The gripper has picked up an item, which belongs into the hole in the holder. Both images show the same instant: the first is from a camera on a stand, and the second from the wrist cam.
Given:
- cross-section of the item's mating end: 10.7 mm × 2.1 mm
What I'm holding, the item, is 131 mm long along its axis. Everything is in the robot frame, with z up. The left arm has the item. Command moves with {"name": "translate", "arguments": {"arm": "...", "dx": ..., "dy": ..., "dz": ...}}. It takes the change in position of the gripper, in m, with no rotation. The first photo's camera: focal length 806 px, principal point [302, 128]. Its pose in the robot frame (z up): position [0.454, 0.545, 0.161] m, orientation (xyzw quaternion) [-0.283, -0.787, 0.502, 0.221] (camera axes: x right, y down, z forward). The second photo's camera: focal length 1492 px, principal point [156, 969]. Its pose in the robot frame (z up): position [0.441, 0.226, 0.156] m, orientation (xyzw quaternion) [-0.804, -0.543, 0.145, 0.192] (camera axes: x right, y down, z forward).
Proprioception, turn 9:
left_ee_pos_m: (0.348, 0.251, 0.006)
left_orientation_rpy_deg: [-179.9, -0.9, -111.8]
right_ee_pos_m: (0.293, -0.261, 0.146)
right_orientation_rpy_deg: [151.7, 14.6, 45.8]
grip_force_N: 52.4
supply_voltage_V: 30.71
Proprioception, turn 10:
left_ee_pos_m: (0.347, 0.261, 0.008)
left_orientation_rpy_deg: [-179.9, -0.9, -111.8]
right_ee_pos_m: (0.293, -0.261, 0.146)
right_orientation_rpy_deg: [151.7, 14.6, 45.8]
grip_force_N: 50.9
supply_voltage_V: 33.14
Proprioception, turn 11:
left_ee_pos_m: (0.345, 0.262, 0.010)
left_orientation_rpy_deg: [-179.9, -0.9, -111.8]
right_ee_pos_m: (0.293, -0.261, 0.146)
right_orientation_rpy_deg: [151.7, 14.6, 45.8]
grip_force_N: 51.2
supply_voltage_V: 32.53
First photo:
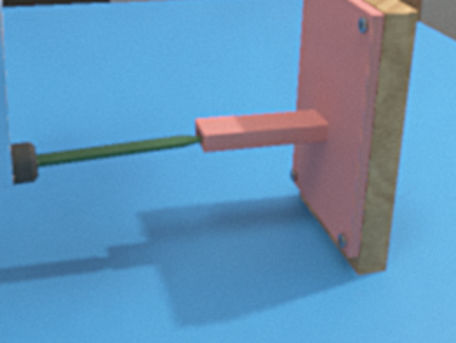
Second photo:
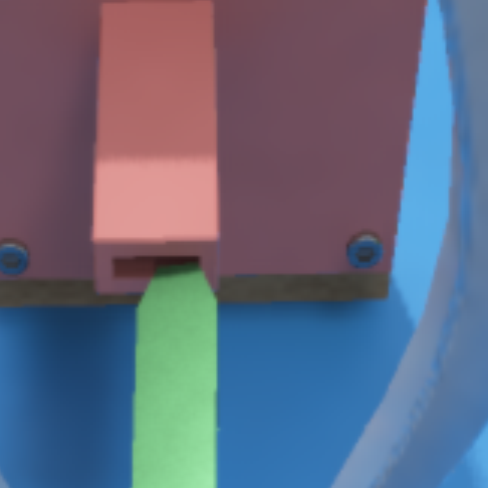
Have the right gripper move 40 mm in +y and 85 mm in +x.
{"name": "translate", "arguments": {"arm": "right", "dx": 0.085, "dy": 0.040, "dz": 0.000}}
